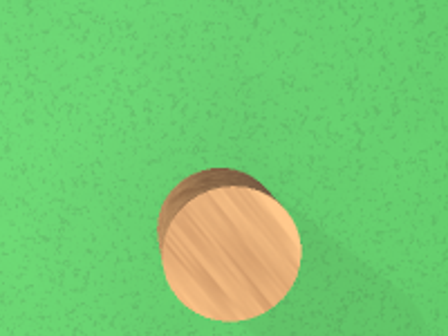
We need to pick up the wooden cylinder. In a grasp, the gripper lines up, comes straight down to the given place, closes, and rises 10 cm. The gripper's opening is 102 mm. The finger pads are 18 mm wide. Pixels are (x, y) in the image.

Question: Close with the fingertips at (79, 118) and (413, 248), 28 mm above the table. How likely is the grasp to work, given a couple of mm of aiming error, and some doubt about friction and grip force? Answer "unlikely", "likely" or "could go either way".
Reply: could go either way
